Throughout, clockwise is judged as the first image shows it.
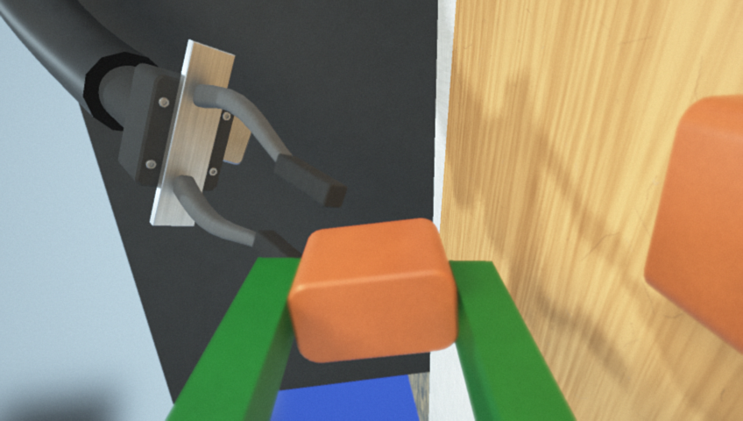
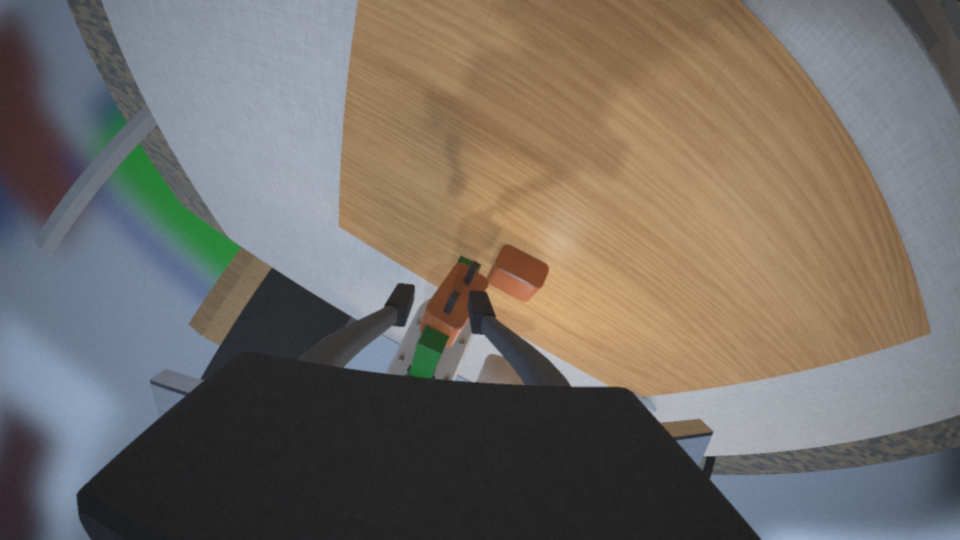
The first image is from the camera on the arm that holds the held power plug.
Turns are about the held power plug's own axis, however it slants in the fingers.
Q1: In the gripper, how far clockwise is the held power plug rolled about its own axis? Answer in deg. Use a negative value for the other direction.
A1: -8

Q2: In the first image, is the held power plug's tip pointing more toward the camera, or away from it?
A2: Away

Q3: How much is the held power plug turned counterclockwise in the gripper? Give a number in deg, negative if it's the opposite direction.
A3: 8

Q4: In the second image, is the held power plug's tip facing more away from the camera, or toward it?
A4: Toward
